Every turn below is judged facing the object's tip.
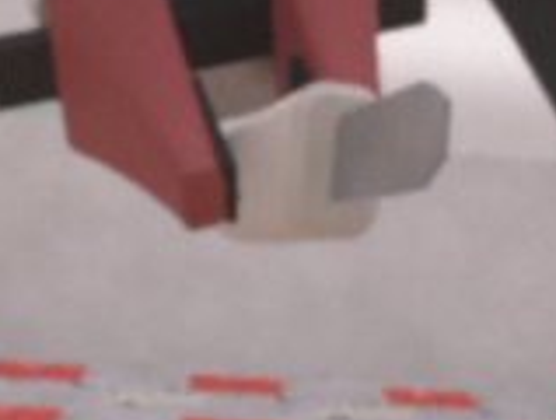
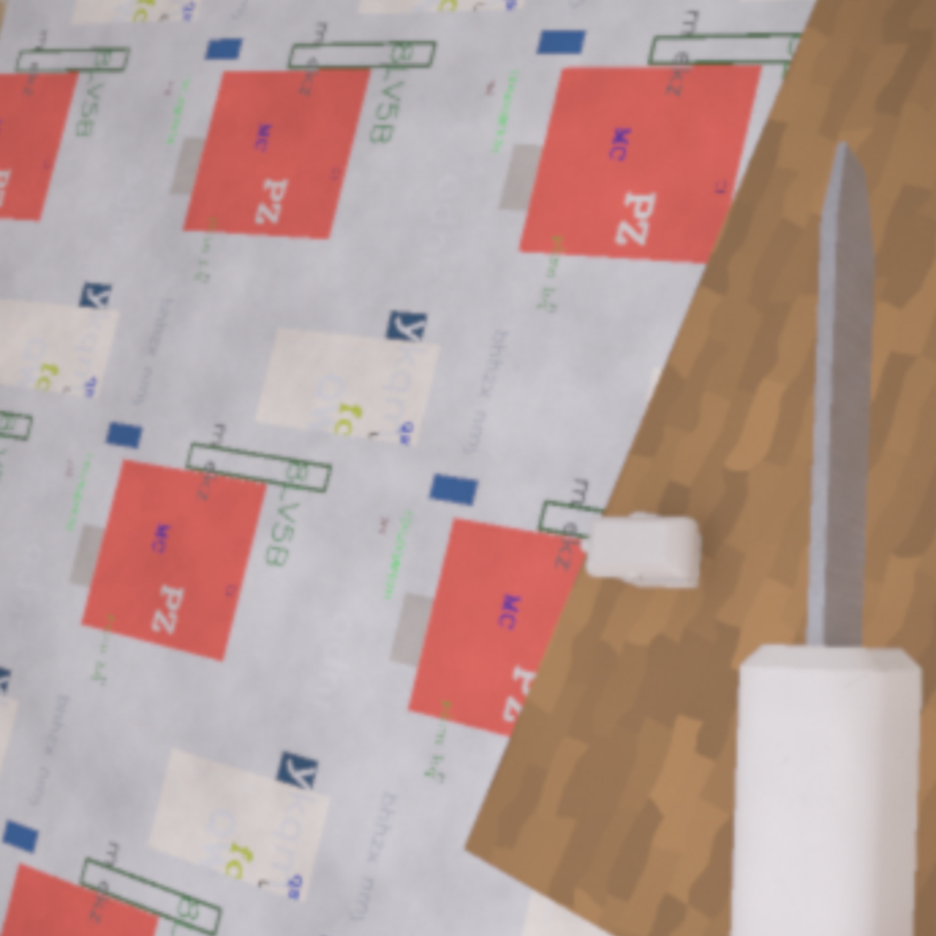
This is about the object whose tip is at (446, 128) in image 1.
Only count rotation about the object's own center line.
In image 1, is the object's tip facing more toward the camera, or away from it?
toward
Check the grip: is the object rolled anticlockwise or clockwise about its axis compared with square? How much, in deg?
19° clockwise
